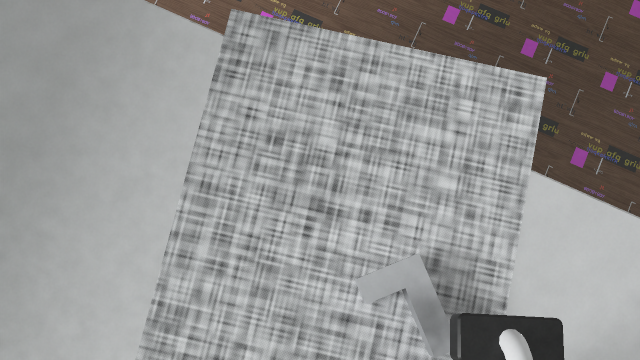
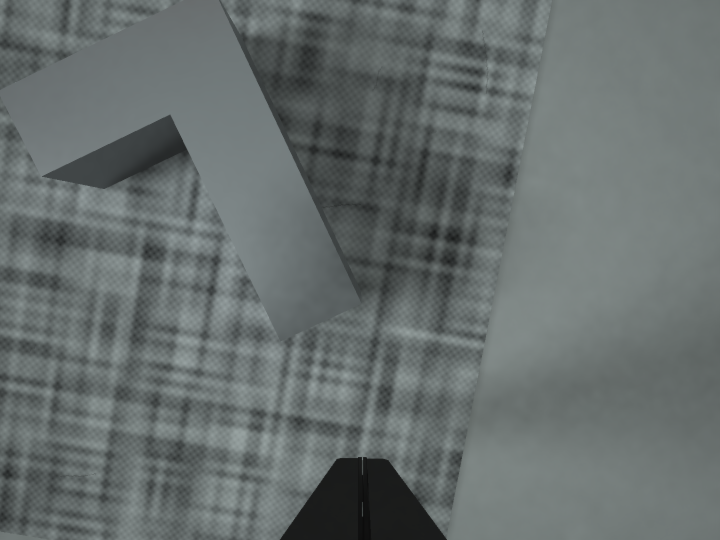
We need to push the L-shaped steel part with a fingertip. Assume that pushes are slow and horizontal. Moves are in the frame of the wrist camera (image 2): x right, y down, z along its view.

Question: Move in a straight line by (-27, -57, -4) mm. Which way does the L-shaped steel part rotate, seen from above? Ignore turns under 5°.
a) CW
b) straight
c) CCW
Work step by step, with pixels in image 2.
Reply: The push goes from (362, 465) to (253, 243).
In image 2, it goes mostly up.
The center of mass is at (217, 159). Projected to the push's height, it's at (213, 157).
The push's line passes through the center of mass.
Pushing up, through the center of mass, slides it with almost no turn.
Answer: b
